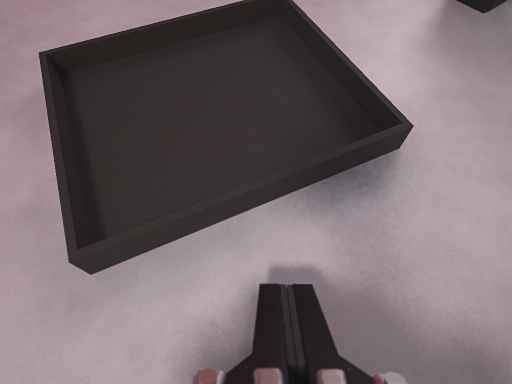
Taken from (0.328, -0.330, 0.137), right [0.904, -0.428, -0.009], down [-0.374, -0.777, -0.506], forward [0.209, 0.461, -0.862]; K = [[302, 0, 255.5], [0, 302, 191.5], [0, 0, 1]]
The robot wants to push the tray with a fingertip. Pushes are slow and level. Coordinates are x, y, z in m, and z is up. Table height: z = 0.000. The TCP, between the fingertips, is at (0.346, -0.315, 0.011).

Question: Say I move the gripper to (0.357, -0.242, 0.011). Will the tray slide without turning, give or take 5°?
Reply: Yes
